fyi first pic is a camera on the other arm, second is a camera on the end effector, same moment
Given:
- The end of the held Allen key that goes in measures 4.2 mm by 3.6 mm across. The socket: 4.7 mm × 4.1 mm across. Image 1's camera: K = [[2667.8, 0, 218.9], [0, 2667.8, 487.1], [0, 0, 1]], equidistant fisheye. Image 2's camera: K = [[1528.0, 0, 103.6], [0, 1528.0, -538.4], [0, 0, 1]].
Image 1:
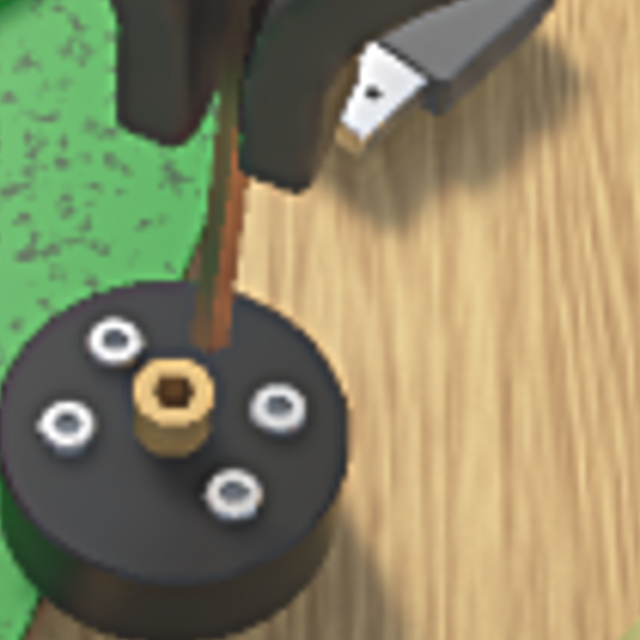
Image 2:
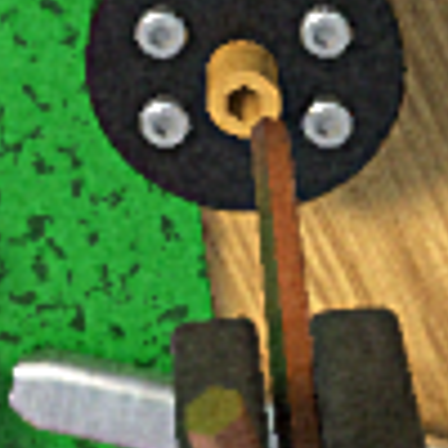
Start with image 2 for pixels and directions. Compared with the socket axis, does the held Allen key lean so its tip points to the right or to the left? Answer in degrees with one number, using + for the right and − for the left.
-1
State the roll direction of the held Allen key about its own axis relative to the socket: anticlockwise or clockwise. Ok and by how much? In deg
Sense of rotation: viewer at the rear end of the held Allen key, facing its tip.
Hard to tell from this view: probably between 9 degrees anticlockwise and 40 degrees anticlockwise. A closer look or another angle would help.
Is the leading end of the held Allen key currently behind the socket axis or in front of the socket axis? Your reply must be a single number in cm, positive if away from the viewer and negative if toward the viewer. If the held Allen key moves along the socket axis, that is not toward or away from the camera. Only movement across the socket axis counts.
-0.23
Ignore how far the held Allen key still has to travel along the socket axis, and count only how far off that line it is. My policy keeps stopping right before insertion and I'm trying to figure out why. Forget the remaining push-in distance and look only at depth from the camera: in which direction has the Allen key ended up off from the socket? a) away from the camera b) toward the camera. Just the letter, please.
b
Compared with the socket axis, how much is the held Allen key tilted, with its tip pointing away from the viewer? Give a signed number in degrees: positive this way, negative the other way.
1
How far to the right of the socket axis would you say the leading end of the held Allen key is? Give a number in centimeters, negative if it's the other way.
0.26
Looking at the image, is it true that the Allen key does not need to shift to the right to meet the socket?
Yes
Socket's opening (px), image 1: (173, 391)
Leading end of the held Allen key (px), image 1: (209, 336)
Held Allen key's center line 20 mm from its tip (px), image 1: (225, 215)
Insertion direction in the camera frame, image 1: [-0.05, 0.50, 0.86]
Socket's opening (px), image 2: (244, 104)
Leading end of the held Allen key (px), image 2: (269, 132)
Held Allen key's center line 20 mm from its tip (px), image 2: (282, 261)
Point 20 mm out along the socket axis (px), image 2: (250, 226)
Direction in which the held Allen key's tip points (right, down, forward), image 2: [0.05, -0.17, 0.98]
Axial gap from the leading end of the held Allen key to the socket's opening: 0.84 cm
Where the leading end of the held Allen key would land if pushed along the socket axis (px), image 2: (266, 84)
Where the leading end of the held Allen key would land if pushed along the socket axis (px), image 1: (205, 382)
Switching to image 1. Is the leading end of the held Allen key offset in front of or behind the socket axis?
Behind
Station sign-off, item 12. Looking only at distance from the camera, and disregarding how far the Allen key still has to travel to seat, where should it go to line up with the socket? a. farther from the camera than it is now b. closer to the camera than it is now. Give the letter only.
b
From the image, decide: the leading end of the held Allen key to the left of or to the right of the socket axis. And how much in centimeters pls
0.32 cm right
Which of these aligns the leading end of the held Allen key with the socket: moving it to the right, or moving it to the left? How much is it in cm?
0.32 cm left
